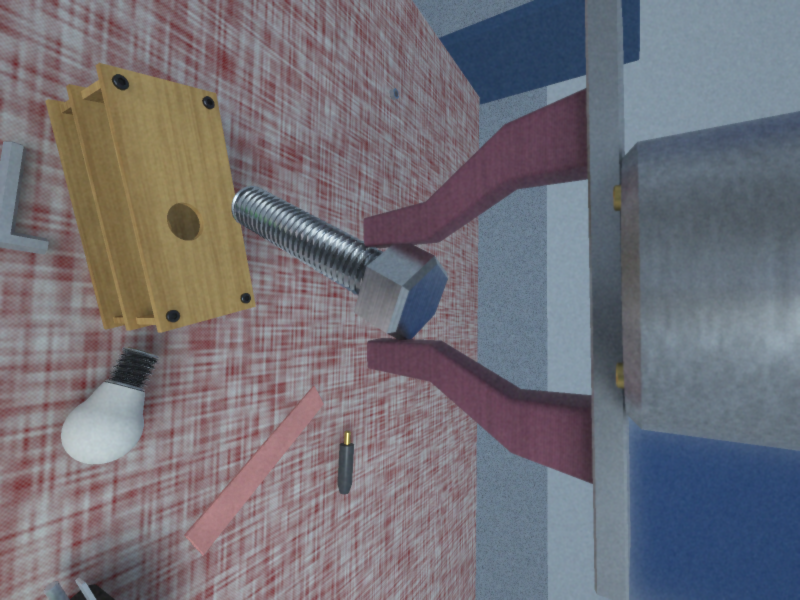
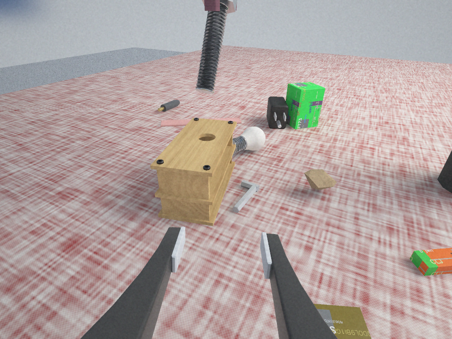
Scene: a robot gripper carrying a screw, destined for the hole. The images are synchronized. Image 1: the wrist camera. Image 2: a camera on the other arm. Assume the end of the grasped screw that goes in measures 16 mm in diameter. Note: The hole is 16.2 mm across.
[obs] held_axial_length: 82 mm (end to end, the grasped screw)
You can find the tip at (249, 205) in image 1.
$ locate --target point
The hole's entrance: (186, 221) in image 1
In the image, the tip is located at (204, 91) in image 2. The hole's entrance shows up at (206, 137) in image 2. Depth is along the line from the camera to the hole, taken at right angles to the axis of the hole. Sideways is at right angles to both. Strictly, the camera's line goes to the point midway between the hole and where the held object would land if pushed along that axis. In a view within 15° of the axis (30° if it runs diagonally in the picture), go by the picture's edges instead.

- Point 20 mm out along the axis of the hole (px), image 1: (214, 216)
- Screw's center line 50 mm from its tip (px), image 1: (344, 259)
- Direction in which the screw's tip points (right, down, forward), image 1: [-0.78, -0.45, 0.44]
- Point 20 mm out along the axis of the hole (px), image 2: (206, 115)
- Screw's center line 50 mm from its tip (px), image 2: (214, 28)
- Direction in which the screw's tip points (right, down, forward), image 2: [-0.17, 0.98, 0.09]
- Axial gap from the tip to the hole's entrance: 0.041 m
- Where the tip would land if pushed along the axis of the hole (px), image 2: (205, 137)
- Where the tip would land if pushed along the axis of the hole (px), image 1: (186, 218)

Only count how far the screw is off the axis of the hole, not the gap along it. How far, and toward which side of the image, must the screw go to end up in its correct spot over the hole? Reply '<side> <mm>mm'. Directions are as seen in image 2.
right 1mm

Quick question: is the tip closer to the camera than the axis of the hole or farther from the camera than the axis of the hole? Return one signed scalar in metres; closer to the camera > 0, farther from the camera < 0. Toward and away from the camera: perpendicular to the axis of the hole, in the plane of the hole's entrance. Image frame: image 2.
0.001

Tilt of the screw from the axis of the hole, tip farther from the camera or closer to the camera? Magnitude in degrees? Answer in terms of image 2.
Closer, 25°

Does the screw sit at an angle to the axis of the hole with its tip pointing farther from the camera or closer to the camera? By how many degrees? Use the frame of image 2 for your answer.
Closer, 25°

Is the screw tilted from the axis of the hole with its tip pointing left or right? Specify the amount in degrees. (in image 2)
Left, 11°

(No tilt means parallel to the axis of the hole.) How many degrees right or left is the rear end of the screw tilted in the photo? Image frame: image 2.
11° right.
